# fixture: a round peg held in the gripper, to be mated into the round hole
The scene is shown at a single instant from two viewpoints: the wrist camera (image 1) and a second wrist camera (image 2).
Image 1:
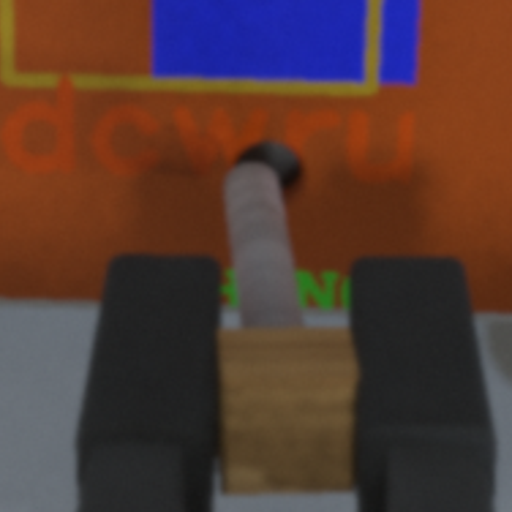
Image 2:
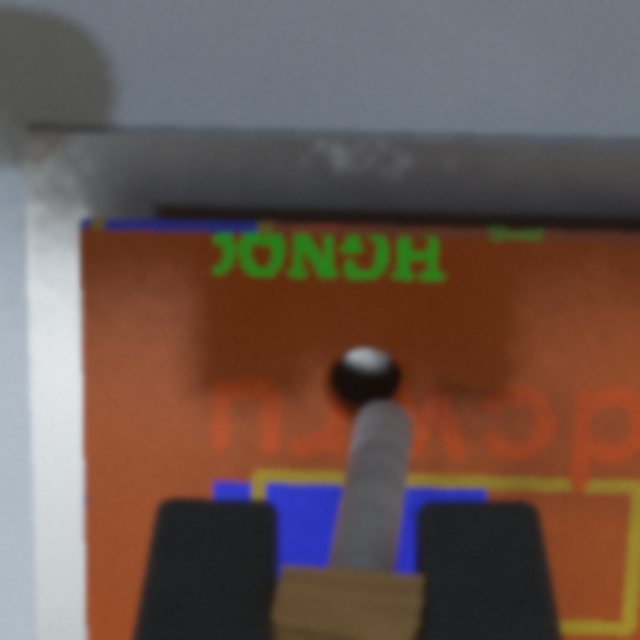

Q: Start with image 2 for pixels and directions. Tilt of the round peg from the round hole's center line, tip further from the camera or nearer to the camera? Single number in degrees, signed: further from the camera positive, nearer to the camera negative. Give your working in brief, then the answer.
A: If it were straight, the round peg would be seen about 26° from end-on
It's seen about 26° from end-on
Its rear end leans 26 - 26 = 0°
Answer: 0
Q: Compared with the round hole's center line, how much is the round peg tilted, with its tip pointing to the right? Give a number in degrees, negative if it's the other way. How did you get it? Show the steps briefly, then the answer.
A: Tip at (384, 428)
30 mm back along its center line: (359, 580)
If it were straight, that would be at (390, 582)
The difference has a component of 30.4 px to the left
At about 11.5 px/mm, that's 30.4 / 11.5 = 2.6 mm
Its rear end leans asin(2.6 / 30) = 5° that way, so its tip points to the right
Answer: 5
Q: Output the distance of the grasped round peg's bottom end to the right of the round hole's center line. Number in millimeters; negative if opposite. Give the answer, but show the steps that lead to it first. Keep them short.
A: Tip at (384, 428), round hole at (366, 385)
Gap along the axis ≈ 6.3 mm
Pushed straight in, it lands at (383, 400)
Its miss has a component of 16.2 px to the right
Scale that way ≈ 9.61 px/mm
Offset = 16.2 / 9.61 = 1.7 mm
Answer: 1.7
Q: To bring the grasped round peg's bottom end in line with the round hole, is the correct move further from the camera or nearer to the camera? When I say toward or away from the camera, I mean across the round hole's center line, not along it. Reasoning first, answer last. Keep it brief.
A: Image 2: tip at (384, 428), round hole at (366, 385)
Image 1: tip at (251, 187), round hole at (267, 175)
Let g be the gap along the axis, d the offset away from image 2's camera, and s the offset to the right in image 2
s ≈ 1.7 mm
In image 2 it looks 4.3 mm out along the axis: 0.43 g + 0.9 d - 0.01 s = 4.3
In image 1 it looks 1.3 mm out along the axis: 0.45 g - 0.89 d + 0.05 s = 1.3
Solving: g = 6.3 mm, d = 1.8 mm
Answer: nearer
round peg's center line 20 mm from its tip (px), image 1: (265, 281)
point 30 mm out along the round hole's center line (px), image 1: (264, 315)
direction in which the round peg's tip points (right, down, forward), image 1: [-0.05, -0.32, 0.95]
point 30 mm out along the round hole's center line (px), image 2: (369, 529)
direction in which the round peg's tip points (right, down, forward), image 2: [0.12, -0.31, 0.94]
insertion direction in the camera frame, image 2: [0.03, -0.31, 0.95]
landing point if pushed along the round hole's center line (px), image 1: (252, 161)
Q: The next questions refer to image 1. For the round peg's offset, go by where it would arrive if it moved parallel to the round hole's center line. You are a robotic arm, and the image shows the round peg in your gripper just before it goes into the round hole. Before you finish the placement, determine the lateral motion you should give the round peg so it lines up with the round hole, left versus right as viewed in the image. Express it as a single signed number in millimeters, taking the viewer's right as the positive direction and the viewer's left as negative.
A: +1.8 mm
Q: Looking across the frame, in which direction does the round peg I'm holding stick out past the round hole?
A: To the left.
